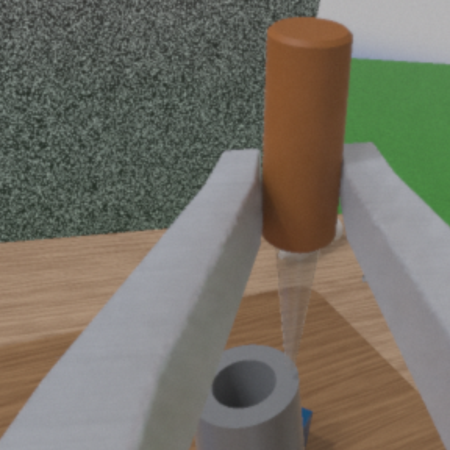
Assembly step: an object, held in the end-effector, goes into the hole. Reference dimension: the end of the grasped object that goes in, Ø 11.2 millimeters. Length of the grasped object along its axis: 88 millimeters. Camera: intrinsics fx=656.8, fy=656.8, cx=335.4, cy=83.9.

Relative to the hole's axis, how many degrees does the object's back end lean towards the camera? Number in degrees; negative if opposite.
5

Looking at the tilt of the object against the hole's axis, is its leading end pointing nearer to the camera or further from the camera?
further

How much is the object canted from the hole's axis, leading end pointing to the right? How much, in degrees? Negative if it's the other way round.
-6
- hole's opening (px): (244, 383)
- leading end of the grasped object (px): (290, 367)
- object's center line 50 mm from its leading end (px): (300, 194)
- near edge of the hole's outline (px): (245, 408)
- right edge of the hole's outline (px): (276, 377)
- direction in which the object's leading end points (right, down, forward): [-0.07, 0.92, 0.38]
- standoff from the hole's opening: 0.0041 m
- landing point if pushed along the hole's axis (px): (291, 380)
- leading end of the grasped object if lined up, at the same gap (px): (242, 369)
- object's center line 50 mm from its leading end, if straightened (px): (275, 187)
